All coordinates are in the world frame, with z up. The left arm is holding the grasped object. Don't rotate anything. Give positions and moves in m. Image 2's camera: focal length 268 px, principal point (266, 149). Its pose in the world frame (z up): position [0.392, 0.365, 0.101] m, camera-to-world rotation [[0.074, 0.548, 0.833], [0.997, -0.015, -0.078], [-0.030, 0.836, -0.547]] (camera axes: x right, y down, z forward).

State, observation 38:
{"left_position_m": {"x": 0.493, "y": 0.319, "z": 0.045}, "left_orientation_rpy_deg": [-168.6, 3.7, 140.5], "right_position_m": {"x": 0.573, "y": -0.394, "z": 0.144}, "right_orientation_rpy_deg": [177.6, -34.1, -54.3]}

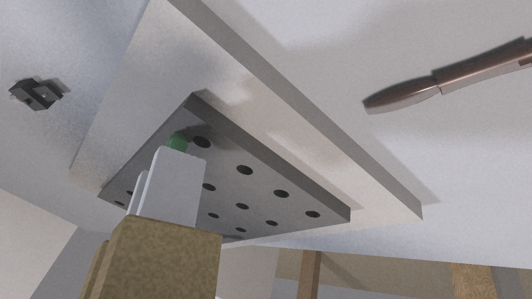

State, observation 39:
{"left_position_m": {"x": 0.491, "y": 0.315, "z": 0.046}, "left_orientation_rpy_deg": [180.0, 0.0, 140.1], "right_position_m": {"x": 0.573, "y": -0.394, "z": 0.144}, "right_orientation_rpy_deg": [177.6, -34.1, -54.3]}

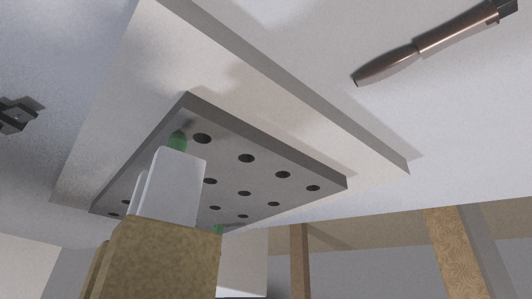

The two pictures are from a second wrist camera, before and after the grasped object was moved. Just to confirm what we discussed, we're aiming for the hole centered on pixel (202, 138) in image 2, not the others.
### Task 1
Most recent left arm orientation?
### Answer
[180.0, 0.0, 140.1]
